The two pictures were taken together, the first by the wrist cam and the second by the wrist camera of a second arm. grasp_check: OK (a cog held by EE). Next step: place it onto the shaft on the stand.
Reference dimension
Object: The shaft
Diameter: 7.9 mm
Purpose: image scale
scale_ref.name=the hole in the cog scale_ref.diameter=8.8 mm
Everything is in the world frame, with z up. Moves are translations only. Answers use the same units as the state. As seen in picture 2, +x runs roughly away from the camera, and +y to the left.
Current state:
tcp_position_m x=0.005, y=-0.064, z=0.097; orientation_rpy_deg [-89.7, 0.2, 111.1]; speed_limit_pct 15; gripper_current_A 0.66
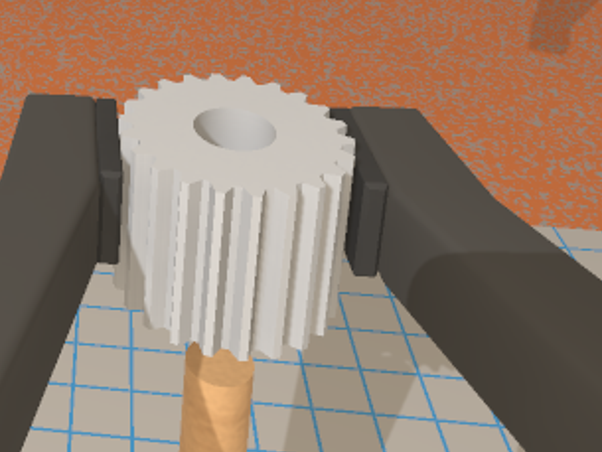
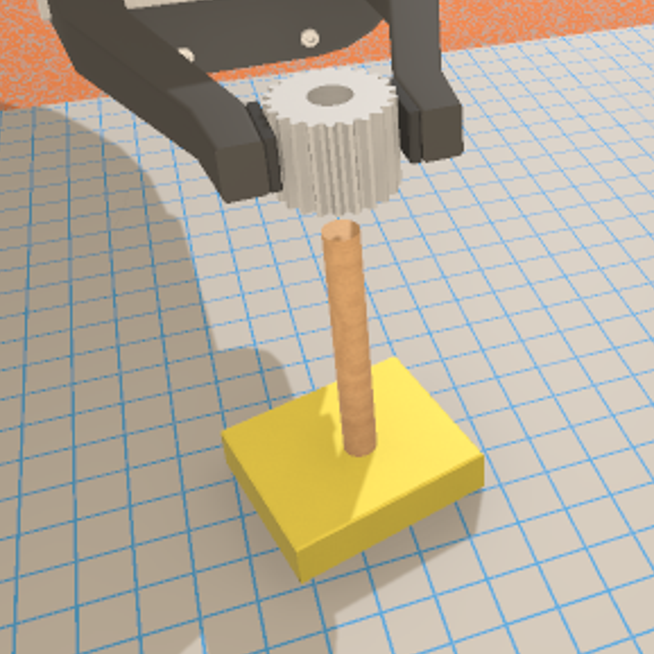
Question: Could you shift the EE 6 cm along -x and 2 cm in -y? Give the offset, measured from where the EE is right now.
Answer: x=-0.060, y=-0.020, z=0.000
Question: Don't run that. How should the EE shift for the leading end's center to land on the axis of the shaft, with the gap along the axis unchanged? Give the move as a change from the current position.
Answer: x=0.000, y=0.000, z=0.000
